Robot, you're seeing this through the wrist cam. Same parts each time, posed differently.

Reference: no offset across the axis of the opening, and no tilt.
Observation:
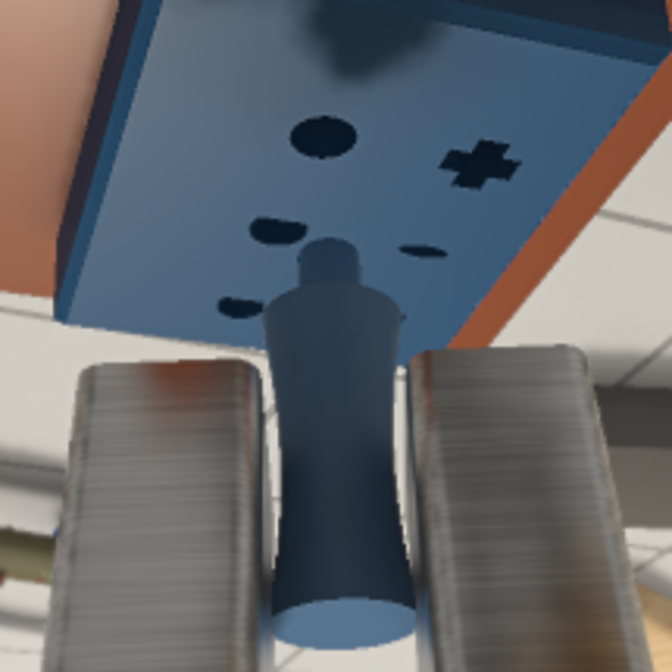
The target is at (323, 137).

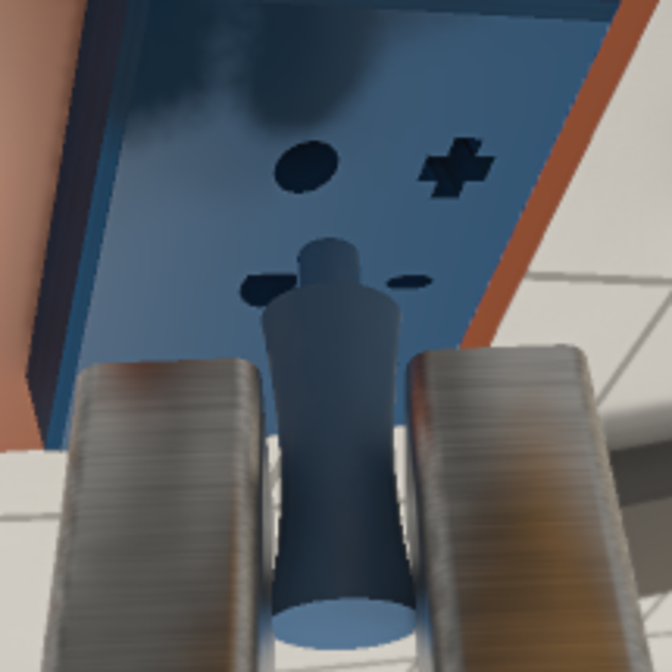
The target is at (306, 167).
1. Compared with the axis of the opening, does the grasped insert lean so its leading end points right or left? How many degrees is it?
18° right

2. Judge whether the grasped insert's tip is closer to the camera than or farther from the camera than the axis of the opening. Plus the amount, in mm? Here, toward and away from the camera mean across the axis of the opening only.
0 mm

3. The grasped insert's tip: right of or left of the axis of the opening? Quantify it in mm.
1 mm left

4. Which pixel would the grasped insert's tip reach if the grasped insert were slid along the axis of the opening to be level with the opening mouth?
(294, 176)

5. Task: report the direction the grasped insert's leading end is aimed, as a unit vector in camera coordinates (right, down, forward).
[-0.05, -0.90, 0.44]

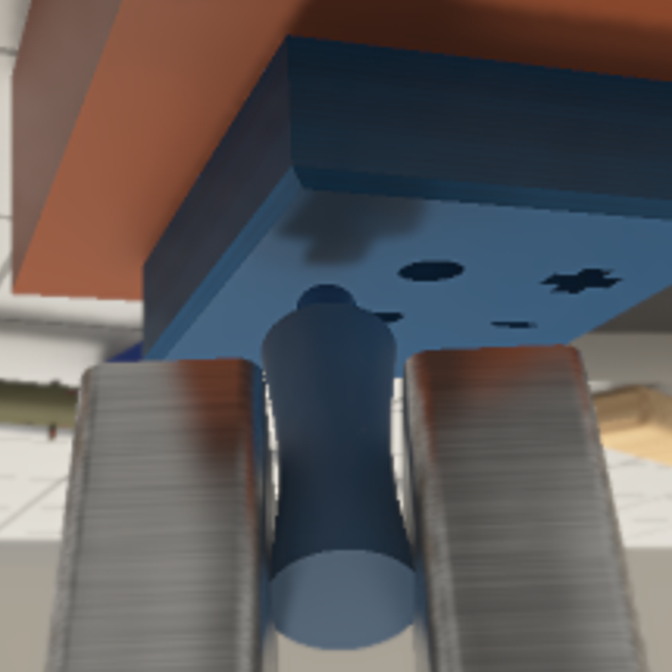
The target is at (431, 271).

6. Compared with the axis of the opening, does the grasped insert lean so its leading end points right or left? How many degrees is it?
2° left

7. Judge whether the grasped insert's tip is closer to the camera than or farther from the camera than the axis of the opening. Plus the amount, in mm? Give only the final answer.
1 mm closer

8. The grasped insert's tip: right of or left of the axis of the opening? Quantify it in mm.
8 mm left

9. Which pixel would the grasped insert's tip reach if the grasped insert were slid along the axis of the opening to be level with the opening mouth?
(324, 271)

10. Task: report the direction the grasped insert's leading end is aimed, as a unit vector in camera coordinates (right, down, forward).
[-0.06, -0.71, 0.70]

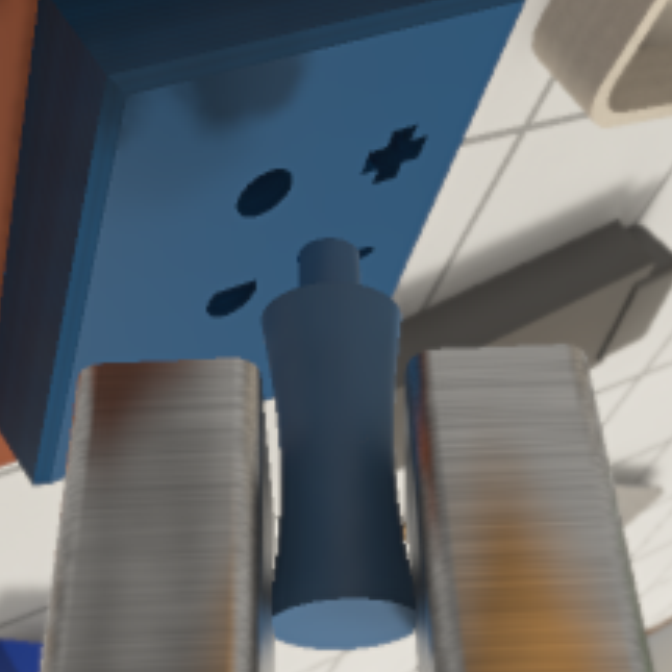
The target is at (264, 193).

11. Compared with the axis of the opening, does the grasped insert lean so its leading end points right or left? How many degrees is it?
29° right

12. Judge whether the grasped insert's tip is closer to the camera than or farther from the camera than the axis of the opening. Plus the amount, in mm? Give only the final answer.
4 mm closer

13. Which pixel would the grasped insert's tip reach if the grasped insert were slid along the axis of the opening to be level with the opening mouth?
(260, 164)

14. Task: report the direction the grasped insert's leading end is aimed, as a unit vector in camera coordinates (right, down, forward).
[-0.05, -0.90, 0.44]

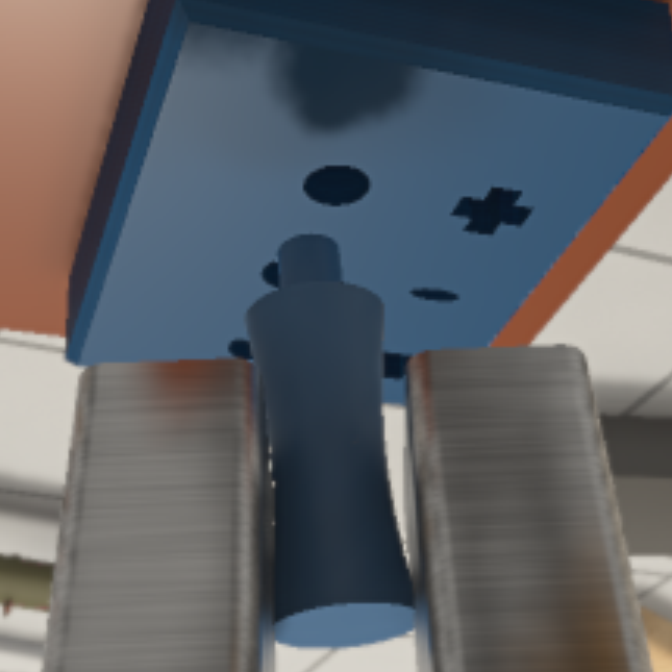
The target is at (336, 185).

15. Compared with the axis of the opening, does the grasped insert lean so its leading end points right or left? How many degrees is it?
3° left

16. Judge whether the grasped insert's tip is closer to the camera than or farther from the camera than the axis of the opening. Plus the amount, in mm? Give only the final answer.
3 mm closer

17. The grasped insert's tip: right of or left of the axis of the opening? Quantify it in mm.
2 mm left

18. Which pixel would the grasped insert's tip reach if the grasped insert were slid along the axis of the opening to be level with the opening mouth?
(305, 165)

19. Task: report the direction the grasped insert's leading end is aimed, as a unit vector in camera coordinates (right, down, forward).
[-0.10, -0.91, 0.40]

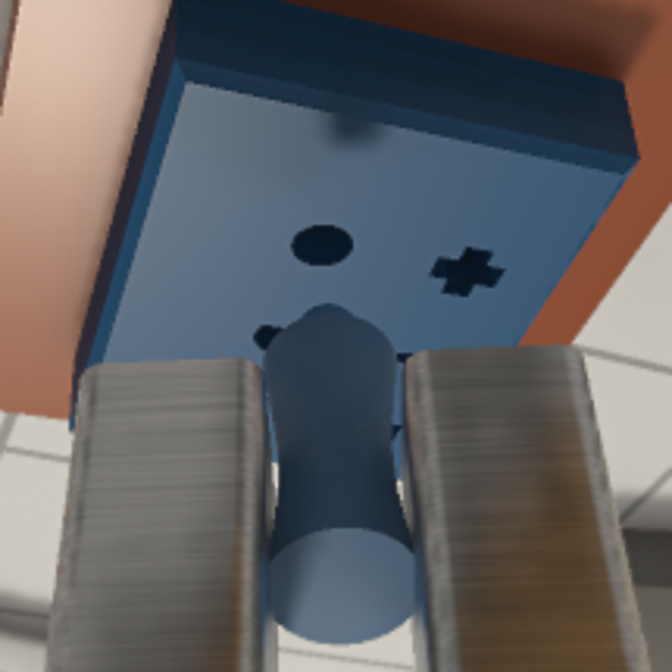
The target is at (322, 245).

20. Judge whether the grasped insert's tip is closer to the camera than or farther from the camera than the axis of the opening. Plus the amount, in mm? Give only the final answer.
4 mm closer

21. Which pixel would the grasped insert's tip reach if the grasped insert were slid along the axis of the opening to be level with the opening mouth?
(322, 215)

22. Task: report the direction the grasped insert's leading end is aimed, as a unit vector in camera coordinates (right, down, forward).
[-0.06, -0.62, 0.78]

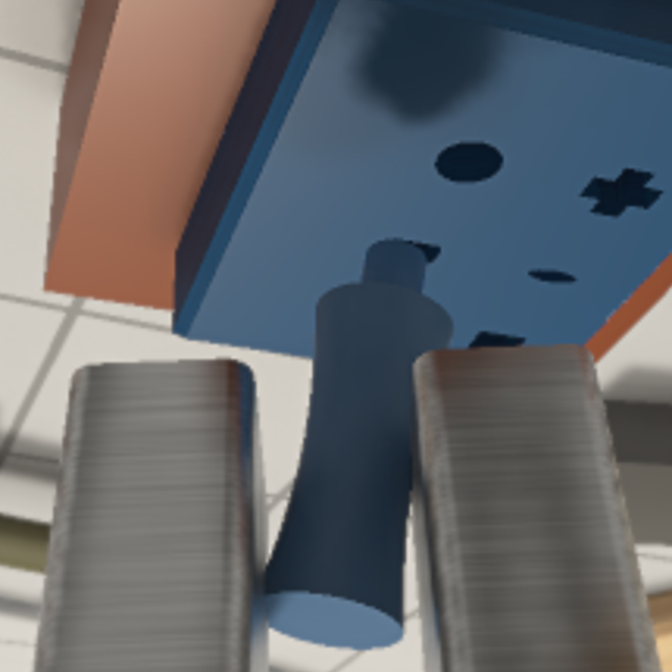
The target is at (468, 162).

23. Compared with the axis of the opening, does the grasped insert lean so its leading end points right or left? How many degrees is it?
10° right

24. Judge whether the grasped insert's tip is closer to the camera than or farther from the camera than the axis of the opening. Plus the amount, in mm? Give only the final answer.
1 mm closer

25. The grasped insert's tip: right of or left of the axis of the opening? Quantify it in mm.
6 mm left

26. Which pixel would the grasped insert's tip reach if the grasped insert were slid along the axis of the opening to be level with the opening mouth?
(394, 161)

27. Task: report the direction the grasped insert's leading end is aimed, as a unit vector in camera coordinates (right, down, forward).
[0.17, -0.88, 0.44]
